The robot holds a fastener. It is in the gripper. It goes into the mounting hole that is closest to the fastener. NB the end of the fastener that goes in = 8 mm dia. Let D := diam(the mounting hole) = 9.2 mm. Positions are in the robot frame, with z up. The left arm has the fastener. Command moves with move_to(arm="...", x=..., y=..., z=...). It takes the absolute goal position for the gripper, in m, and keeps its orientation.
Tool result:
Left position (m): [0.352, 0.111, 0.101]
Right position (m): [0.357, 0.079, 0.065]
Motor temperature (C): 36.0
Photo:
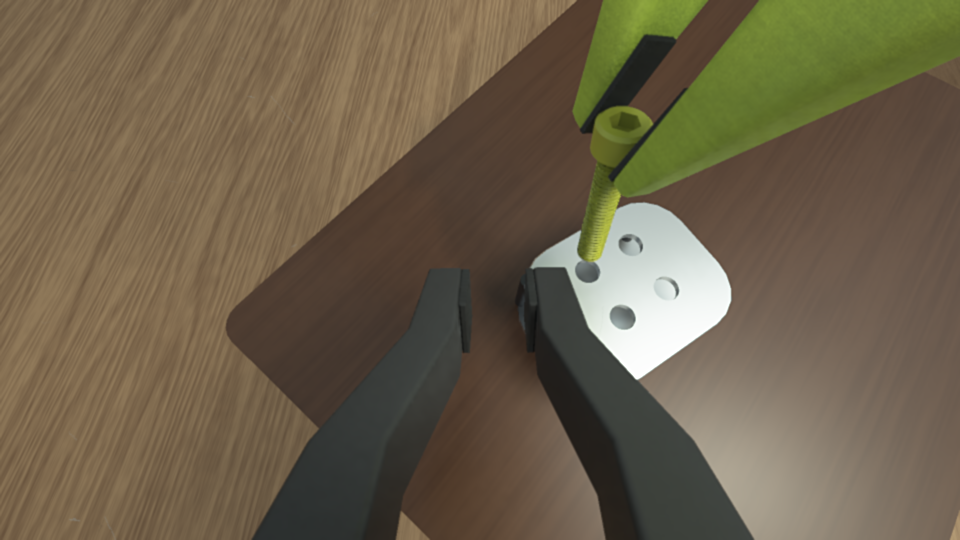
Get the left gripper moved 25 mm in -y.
move_to(arm="left", x=0.352, y=0.086, z=0.101)

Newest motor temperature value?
36.0 C
